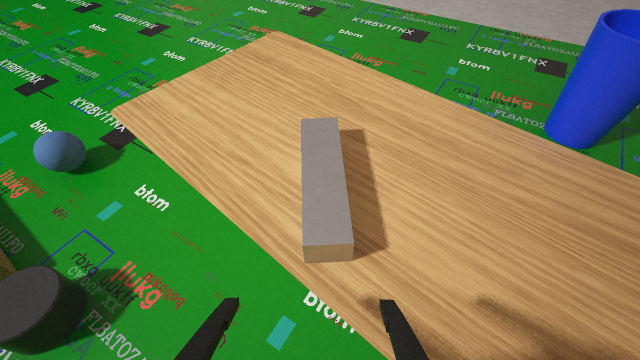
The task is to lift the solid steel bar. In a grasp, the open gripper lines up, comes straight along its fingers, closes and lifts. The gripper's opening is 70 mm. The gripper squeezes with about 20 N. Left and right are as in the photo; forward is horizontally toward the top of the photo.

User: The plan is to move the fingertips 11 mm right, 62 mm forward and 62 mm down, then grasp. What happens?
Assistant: It swings in the fingers, since they grip too far from its center of mass.

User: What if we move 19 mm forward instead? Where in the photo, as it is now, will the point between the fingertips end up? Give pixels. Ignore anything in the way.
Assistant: [309, 267]

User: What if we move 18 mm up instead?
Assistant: [307, 288]

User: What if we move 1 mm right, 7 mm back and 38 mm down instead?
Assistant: [313, 337]

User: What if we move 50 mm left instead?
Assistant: [209, 303]

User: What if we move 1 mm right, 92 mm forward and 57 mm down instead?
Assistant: [316, 213]

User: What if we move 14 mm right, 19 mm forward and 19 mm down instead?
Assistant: [334, 280]

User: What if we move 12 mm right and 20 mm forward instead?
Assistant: [331, 265]
